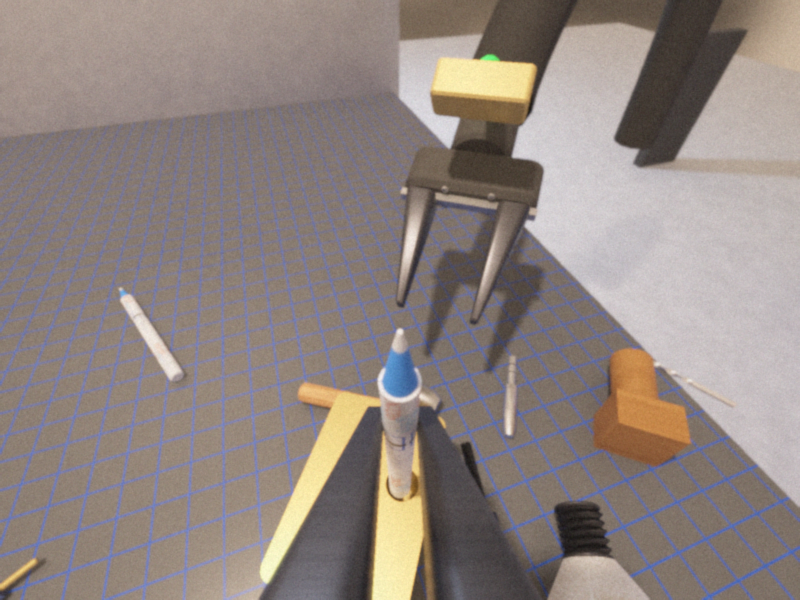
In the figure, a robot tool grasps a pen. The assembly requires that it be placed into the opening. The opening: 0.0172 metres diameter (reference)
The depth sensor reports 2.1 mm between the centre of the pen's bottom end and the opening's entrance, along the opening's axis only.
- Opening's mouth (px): (402, 483)
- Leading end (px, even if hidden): (400, 486)
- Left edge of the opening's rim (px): (385, 483)
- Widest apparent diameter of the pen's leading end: 18 px
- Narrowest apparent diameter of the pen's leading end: 16 px
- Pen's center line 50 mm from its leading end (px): (400, 461)
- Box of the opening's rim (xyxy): [385, 466, 418, 502]
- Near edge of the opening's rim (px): (402, 502)
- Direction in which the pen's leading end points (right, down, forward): [0.00, 0.61, 0.79]
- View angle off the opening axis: 16.4 deg
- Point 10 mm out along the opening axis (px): (402, 477)
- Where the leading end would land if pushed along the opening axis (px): (400, 488)
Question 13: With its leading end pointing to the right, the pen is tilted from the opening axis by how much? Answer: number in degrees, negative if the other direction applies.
-0.1
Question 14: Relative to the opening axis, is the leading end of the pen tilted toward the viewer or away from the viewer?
Away
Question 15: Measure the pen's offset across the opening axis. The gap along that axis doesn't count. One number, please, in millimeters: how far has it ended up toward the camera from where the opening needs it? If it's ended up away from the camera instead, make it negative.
+2 mm
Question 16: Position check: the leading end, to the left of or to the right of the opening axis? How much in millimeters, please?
Left, 1 mm
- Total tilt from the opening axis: 5.3 deg
